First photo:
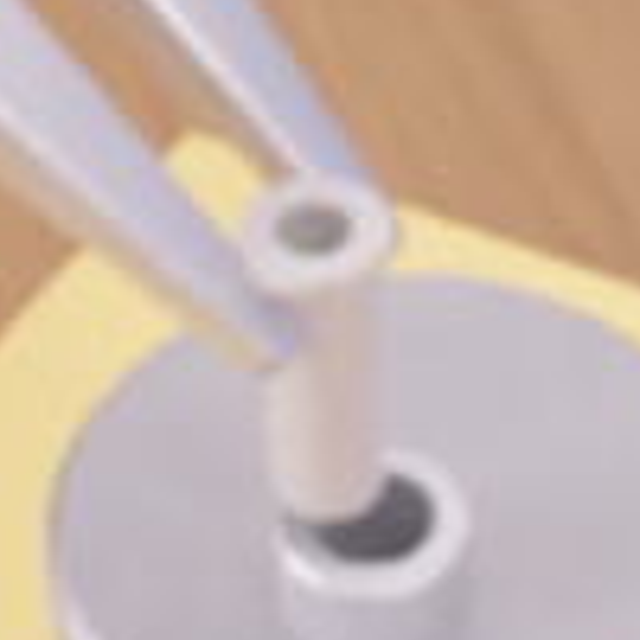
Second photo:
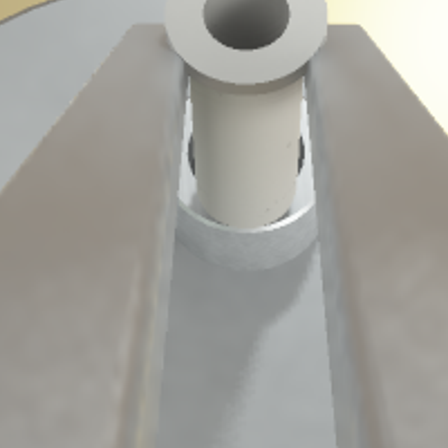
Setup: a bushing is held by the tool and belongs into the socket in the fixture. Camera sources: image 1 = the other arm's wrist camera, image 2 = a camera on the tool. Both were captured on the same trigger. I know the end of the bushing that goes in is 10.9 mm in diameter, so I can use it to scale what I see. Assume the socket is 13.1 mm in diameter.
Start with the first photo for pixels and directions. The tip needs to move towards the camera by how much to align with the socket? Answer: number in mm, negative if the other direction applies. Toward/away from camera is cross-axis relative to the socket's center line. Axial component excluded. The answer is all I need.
3
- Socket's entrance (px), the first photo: (373, 517)
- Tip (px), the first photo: (328, 479)
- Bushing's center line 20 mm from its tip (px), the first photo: (320, 333)
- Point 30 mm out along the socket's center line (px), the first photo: (362, 296)
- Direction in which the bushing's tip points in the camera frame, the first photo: [0.03, 0.82, 0.57]
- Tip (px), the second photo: (246, 182)
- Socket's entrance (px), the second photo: (246, 151)
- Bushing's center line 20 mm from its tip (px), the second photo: (246, 89)
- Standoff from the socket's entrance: 3 mm
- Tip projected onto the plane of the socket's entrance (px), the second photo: (246, 193)
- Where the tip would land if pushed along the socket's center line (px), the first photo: (330, 496)
